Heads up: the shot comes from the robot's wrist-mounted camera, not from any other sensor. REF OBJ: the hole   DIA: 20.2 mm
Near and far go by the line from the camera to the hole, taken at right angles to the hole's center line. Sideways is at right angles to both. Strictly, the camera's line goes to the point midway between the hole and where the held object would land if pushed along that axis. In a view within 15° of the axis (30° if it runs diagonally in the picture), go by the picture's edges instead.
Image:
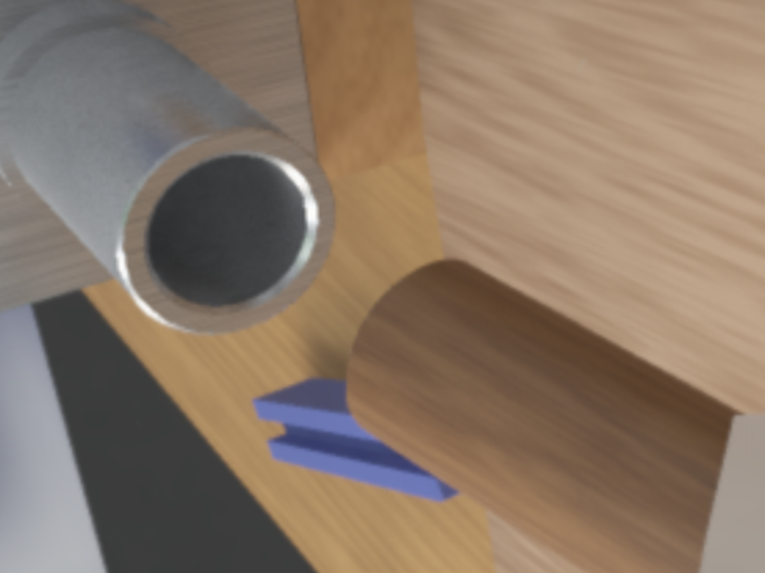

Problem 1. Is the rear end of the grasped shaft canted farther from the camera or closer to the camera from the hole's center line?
farther
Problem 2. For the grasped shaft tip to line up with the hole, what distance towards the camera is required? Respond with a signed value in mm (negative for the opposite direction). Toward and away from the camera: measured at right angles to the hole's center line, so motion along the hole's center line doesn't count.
-5
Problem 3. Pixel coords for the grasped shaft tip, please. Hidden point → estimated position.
(414, 344)
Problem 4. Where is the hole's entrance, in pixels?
(233, 235)
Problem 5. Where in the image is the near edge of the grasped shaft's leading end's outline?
(375, 303)
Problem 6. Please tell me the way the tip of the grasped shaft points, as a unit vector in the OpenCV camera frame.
[-0.80, -0.43, 0.42]
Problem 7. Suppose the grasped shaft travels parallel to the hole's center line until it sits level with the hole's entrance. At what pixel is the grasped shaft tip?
(233, 186)
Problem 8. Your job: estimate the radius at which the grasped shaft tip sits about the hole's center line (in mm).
6 mm
